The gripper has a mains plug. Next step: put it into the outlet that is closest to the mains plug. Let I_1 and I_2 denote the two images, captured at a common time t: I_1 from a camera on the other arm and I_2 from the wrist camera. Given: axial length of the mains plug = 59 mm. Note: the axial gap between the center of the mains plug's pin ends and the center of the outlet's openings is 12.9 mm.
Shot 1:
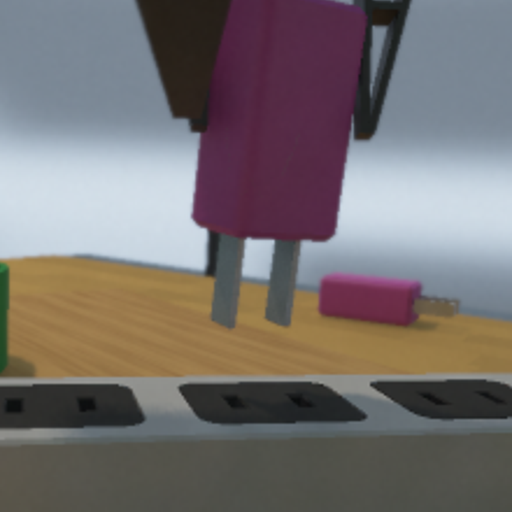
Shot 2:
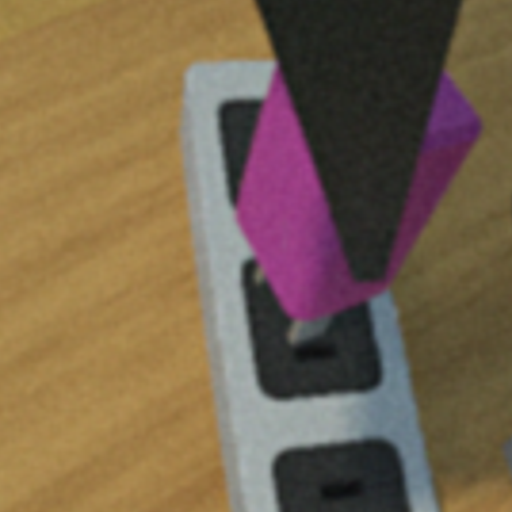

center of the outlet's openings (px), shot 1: [268, 400]
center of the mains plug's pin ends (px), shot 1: [250, 324]
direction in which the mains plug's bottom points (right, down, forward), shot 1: [-0.10, 0.98, 0.18]
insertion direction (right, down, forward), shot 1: [-0.04, 0.99, 0.15]
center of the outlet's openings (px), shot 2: [311, 321]
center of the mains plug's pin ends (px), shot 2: [288, 305]
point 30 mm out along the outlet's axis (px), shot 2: [346, 245]
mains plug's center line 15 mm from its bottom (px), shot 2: [307, 260]
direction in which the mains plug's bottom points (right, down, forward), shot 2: [-0.25, 0.33, 0.91]
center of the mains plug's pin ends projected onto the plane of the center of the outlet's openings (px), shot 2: [277, 335]
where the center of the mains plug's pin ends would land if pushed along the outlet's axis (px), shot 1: [246, 390]
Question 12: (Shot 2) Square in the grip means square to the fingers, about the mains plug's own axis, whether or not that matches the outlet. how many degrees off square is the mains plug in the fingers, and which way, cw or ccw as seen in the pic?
28.1° ccw
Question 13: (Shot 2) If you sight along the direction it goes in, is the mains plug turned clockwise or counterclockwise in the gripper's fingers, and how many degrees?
Counterclockwise, 28.1 degrees
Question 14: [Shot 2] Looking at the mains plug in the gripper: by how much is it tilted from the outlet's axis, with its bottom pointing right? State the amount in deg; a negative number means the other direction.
-0.5
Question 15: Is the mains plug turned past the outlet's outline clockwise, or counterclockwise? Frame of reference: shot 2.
counterclockwise
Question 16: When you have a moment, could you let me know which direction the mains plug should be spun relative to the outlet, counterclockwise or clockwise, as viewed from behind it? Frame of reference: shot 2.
Clockwise
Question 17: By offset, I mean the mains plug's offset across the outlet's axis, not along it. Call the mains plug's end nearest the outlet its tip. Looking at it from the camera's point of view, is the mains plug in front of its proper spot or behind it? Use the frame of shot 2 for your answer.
front
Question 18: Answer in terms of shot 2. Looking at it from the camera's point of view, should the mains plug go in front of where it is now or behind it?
behind
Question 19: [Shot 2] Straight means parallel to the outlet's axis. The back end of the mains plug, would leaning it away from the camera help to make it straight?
No
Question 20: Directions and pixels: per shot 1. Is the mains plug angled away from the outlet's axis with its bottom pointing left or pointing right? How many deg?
3.7° left
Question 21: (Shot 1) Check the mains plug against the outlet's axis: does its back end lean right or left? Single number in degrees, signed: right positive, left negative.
3.7
